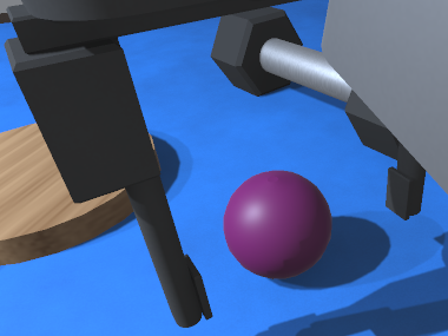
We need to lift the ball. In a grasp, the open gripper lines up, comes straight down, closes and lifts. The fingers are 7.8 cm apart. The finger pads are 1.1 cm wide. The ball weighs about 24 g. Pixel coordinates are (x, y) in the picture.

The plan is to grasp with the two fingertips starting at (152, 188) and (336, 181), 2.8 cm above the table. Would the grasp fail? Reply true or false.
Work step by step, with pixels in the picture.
Way in: clear.
The fingers overlap it by 1.0 cm from their tips.
They only catch its edge, so the first finger pushes it aside.
Answer: true
